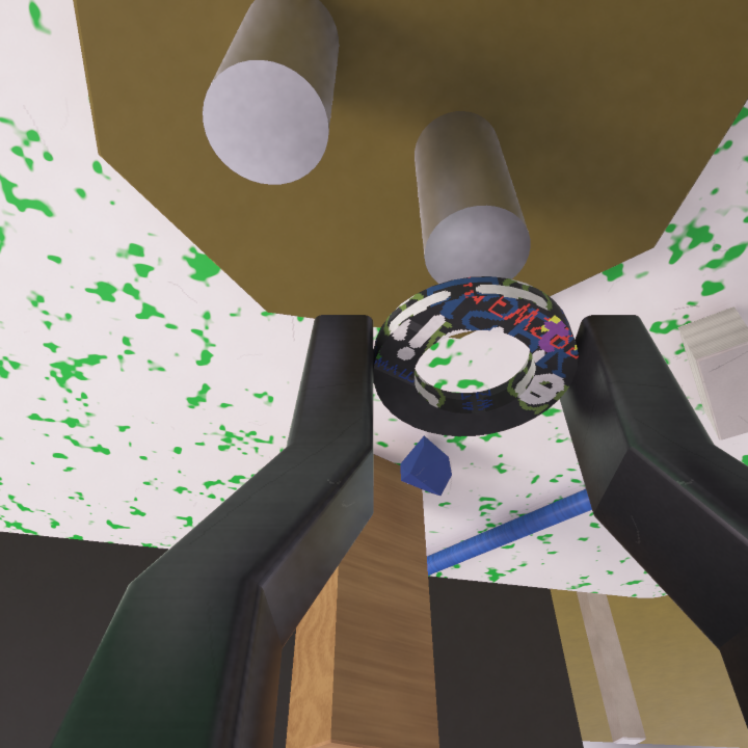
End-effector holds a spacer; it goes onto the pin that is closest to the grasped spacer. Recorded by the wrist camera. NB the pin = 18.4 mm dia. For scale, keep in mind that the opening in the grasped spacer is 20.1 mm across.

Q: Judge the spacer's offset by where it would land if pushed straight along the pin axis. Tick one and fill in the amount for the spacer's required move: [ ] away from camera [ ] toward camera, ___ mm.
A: Toward camera, 10.5 mm

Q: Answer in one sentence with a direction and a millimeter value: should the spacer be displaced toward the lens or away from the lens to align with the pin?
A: It should be displaced 10.5 mm toward the lens.

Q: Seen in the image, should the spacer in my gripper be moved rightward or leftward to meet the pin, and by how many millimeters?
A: Rightward, 4.2 mm

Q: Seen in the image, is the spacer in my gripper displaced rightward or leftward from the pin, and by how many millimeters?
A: Leftward, 4.2 mm
